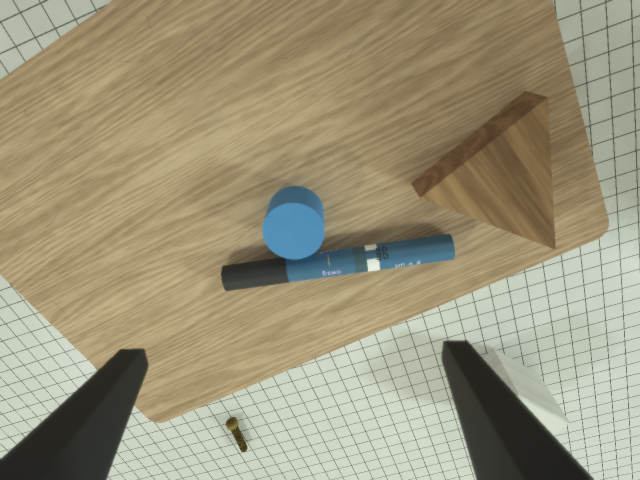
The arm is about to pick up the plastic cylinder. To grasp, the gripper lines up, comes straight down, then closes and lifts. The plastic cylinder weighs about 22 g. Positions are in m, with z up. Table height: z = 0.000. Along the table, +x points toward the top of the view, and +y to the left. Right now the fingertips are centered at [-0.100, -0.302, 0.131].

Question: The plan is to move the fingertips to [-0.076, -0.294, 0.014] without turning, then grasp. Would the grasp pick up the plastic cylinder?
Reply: No

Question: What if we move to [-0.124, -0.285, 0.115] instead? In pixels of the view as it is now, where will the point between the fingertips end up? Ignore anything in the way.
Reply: [250, 371]

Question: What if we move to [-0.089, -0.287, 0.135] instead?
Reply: [239, 332]

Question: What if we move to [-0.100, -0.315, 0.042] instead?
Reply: [328, 231]
